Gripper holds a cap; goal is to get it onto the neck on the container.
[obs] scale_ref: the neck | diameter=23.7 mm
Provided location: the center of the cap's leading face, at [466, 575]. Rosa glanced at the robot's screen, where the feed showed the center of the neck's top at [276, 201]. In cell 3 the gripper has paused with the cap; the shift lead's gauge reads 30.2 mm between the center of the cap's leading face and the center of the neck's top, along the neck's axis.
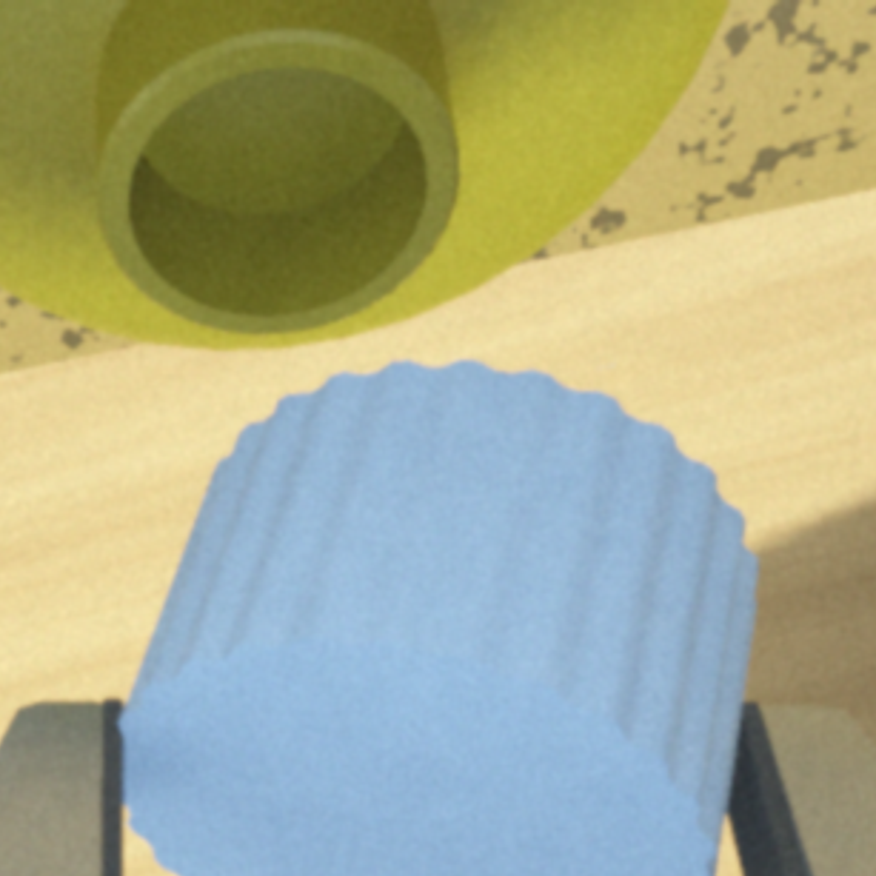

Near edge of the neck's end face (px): [254, 45]
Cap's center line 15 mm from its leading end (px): [410, 786]
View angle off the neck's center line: 39.2 degrees
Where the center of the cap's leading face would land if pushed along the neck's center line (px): [419, 216]
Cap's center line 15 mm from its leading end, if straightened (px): [495, 799]
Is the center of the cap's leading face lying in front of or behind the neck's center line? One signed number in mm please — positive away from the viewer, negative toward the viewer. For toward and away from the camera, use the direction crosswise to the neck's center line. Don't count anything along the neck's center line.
3
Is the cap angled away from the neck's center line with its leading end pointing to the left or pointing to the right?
Right
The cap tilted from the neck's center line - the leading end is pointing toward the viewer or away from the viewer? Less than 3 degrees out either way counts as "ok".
Away
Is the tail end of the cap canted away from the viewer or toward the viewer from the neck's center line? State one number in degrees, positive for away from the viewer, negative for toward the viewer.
-4.2
